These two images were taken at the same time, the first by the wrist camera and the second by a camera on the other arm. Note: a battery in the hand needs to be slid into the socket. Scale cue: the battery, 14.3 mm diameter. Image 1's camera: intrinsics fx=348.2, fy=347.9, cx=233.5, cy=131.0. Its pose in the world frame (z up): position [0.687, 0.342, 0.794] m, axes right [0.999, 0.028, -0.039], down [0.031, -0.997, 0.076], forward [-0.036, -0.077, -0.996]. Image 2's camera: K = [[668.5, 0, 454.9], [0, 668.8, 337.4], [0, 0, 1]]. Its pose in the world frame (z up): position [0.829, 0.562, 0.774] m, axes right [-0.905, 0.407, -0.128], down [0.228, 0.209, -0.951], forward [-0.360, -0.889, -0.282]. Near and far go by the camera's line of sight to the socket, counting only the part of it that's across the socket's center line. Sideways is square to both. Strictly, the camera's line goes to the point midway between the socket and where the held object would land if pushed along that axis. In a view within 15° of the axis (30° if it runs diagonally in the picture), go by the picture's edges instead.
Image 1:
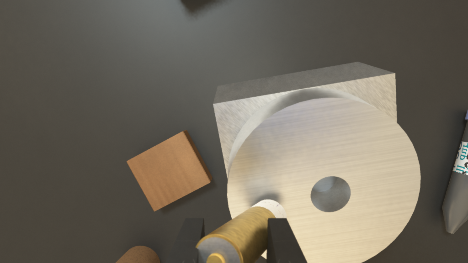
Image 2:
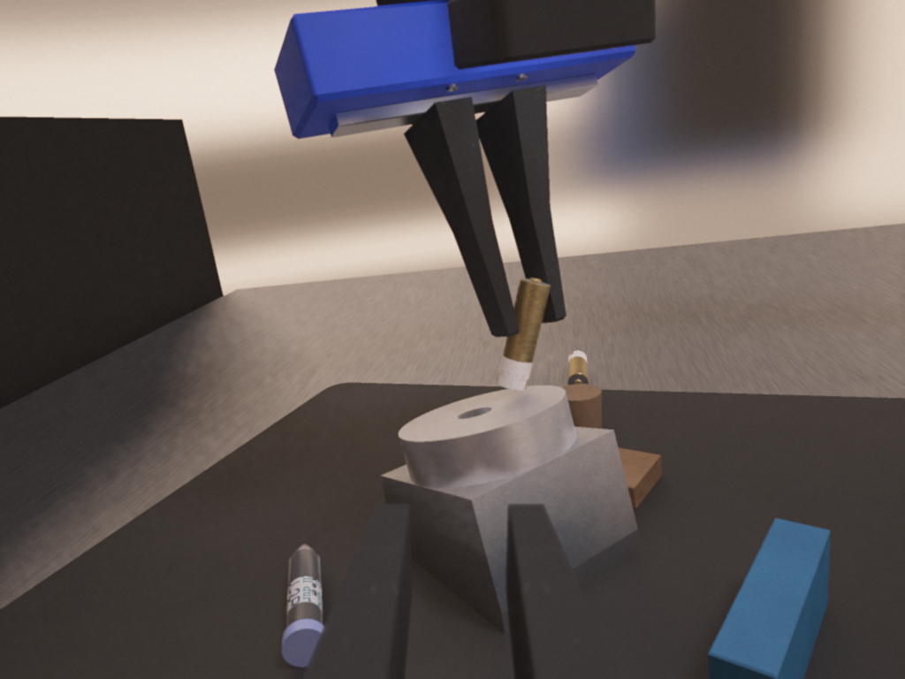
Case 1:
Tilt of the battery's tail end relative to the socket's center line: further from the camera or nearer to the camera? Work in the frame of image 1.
nearer

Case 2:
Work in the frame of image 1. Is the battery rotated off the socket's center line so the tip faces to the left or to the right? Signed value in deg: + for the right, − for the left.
14
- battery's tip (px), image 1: (269, 217)
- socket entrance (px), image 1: (330, 194)
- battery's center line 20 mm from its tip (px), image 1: (253, 231)
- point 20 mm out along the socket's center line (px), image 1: (346, 221)
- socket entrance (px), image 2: (474, 413)
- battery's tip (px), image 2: (511, 385)
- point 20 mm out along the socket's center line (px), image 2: (463, 370)
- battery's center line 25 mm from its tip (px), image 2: (523, 334)
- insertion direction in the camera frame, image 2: [0.25, 0.96, 0.09]
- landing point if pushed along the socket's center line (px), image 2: (513, 395)
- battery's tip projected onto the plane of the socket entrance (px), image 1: (268, 211)

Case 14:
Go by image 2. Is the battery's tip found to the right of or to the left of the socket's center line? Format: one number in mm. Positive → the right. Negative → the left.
19.4
